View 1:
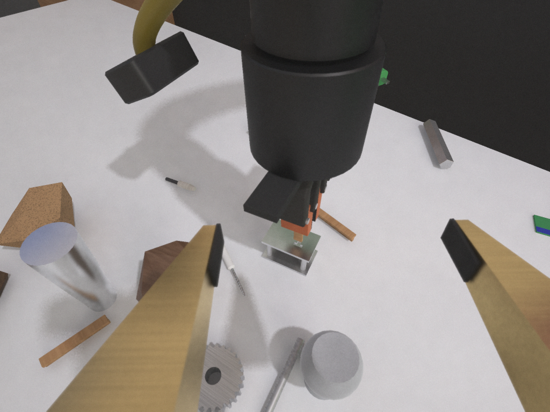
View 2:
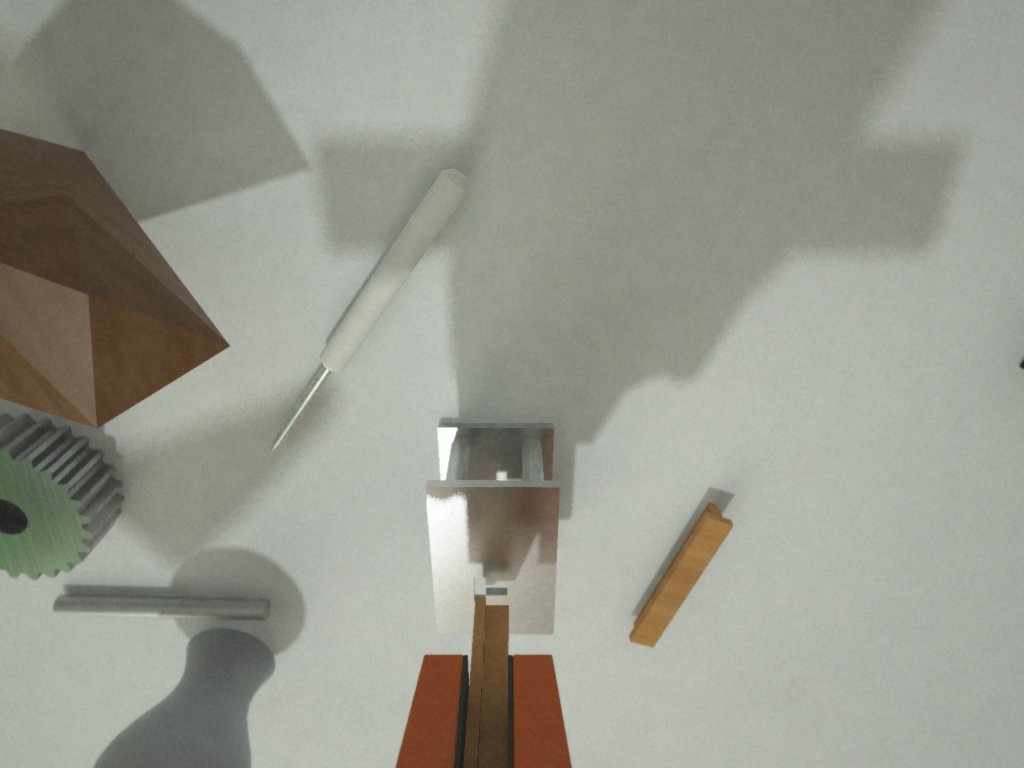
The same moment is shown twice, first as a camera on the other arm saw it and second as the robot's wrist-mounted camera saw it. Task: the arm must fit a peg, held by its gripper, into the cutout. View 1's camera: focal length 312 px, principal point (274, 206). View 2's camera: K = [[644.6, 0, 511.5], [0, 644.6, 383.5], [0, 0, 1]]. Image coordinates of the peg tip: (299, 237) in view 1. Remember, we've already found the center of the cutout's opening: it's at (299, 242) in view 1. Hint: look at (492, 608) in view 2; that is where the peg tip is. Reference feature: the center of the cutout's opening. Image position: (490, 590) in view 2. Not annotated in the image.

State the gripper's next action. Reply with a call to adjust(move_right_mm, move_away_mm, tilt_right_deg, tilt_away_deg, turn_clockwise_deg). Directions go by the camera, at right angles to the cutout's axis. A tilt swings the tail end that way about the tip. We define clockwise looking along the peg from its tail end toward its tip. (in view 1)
adjust(0.4, -0.8, 2, -1, 0)
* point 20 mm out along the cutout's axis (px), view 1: (300, 229)
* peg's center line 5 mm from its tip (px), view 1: (299, 234)
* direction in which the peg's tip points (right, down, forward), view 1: [0.02, 0.67, 0.75]
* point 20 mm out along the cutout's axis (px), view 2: (487, 660)
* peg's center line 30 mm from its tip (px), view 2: (488, 726)
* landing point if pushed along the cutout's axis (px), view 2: (493, 588)
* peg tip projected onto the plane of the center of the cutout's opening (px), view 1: (298, 241)
